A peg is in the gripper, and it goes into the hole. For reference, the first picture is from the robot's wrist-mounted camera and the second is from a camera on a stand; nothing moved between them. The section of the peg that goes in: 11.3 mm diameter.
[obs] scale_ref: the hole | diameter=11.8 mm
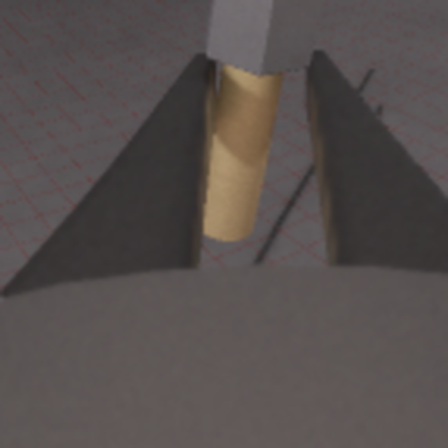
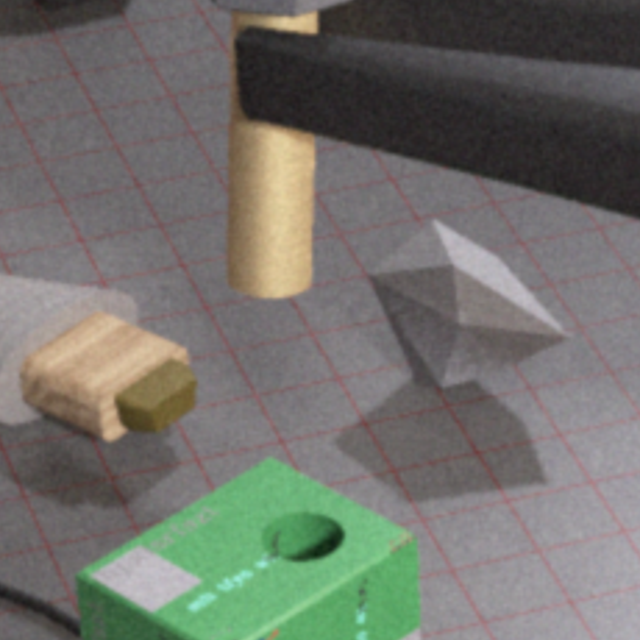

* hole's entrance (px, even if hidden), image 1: (229, 368)
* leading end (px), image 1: (225, 223)
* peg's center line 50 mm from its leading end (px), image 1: (264, 4)
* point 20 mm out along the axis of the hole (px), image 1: (226, 308)
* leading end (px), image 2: (268, 280)
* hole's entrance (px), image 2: (303, 536)
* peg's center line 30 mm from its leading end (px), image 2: (273, 69)
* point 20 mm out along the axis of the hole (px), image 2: (296, 419)
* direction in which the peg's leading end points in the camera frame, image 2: [-0.05, 0.88, 0.47]
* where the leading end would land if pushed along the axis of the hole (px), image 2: (283, 532)
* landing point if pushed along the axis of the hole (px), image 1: (231, 359)

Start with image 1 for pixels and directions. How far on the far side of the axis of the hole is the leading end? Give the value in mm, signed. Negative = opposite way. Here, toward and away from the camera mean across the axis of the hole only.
3.0

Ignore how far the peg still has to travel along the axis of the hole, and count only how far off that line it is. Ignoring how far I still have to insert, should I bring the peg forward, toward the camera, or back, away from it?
I should bring it forward.

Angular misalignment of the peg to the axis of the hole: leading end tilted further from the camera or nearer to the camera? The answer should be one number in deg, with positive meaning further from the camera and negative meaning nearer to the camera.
1

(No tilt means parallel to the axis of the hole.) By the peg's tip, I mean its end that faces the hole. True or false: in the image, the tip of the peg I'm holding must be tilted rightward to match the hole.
True

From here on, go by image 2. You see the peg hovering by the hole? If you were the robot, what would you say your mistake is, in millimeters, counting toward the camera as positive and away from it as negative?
-1.3 mm

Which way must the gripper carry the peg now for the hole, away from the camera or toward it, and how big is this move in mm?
Toward the camera, 1.3 mm.
